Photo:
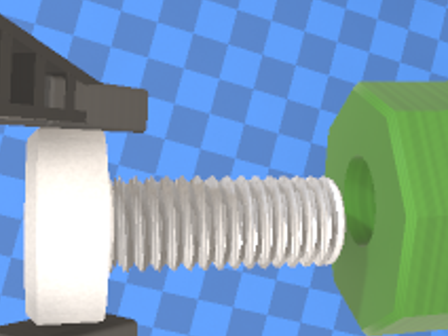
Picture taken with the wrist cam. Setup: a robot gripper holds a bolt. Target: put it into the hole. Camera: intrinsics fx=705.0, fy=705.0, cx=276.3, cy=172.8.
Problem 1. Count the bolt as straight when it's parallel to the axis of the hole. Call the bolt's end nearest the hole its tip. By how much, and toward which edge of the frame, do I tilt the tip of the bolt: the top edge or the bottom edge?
2° toward the top edge
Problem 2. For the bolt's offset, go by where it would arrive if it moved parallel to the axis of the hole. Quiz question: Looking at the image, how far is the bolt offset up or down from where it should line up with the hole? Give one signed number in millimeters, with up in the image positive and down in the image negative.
-4.0 mm
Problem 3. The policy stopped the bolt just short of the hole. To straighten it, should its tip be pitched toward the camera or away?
Its tip should be pitched toward the camera.
